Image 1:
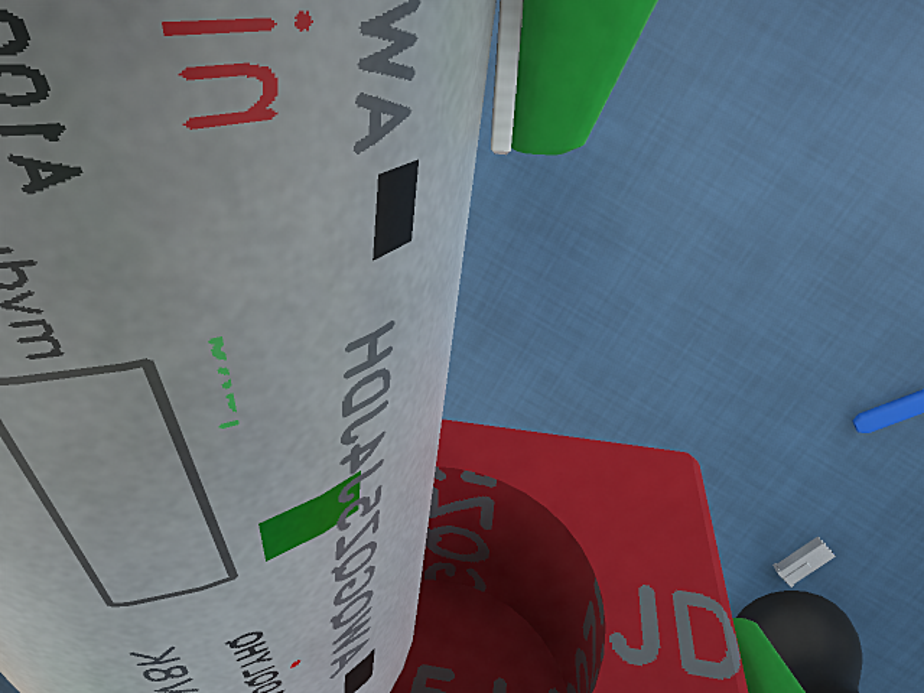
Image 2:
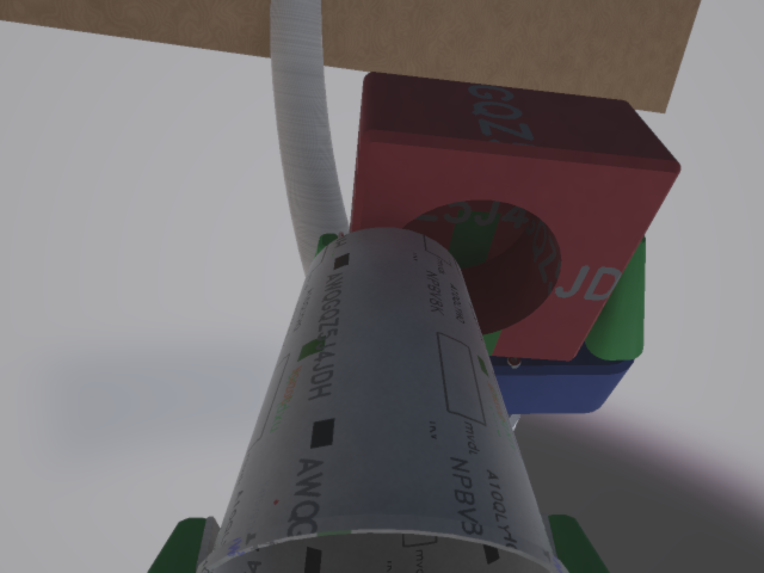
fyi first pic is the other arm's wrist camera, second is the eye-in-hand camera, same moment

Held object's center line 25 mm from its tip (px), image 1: [215, 480]
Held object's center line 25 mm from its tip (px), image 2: [384, 359]
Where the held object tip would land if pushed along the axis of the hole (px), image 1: [250, 617]
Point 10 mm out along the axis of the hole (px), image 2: [473, 301]
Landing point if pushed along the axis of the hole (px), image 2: [384, 290]
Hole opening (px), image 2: [468, 276]
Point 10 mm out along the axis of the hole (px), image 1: [425, 550]
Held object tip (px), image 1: [249, 613]
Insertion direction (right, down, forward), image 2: [-0.01, -0.68, 0.73]
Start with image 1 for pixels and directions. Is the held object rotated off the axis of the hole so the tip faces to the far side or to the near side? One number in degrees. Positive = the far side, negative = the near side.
-2
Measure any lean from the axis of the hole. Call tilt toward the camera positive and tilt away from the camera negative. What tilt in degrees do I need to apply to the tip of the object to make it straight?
-2°
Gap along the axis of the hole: 0.10 cm
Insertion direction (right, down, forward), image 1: [-0.04, 0.82, 0.57]
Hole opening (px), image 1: [425, 595]
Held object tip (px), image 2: [384, 292]
